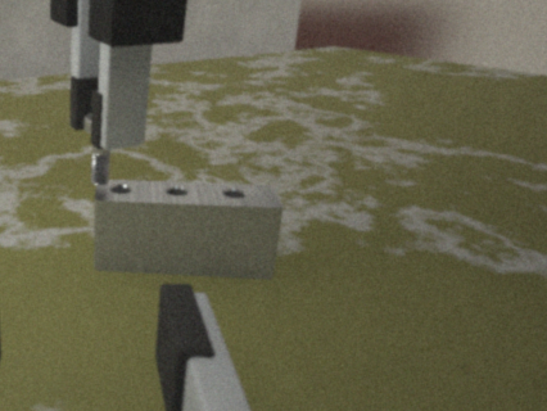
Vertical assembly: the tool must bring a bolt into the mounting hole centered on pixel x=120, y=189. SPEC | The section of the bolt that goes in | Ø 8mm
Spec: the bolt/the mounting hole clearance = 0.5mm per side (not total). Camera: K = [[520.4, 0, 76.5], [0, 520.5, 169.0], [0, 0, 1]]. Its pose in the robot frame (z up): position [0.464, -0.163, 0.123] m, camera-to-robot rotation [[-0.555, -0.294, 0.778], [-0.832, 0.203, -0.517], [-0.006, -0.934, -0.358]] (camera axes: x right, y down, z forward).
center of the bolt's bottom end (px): [99, 181]
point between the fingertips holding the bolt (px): [105, 134]
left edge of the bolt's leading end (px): [91, 181]
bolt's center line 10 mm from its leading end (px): [100, 161]
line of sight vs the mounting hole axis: 67°
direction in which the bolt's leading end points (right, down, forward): [-0.02, 0.91, 0.42]
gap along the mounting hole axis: 2.5 mm
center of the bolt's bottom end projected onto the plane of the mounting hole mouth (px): [99, 187]
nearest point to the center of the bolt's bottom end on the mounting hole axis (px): [121, 183]
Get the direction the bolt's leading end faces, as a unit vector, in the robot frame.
[0.07, -0.01, -1.00]
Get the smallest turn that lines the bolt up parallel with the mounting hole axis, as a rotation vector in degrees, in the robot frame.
[1, 4, 0]
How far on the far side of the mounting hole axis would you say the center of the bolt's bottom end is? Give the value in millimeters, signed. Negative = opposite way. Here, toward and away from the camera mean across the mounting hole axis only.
1.7
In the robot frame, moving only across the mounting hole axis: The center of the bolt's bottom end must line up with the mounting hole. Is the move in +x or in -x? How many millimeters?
7.0 mm -x
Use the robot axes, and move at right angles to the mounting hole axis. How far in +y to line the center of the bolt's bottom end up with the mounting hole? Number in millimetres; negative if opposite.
-6.3
